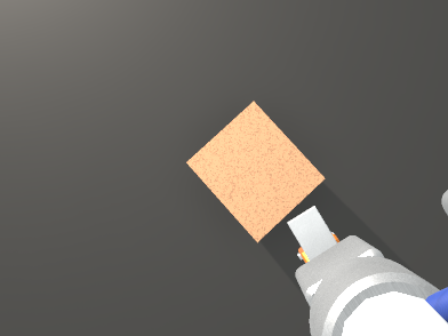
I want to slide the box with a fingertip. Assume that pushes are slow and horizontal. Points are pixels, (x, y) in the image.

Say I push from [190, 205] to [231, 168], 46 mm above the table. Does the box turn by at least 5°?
Yes
